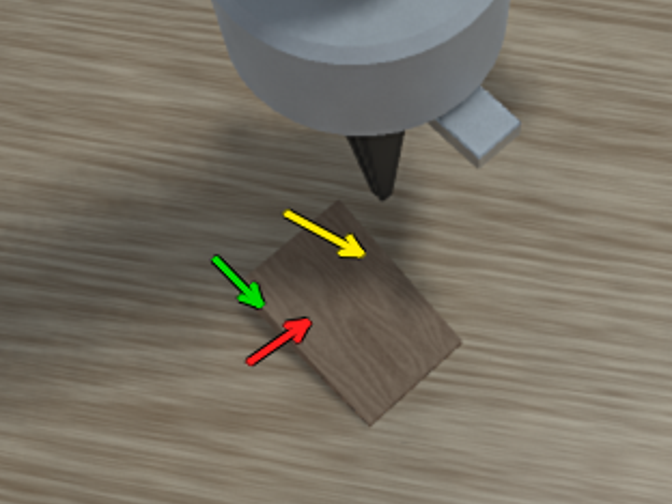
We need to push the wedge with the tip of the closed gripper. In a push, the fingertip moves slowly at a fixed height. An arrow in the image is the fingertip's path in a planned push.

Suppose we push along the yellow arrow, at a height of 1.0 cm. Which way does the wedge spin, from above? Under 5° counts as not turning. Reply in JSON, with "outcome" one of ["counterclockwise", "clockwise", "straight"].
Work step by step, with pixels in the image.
The push goes from (287, 213) to (360, 253).
In the image, it goes mostly right.
The center of mass is at (339, 302).
The push's line passes above the center of mass.
Pushing right, above the center of mass, turns it clockwise.
Answer: {"outcome": "clockwise"}
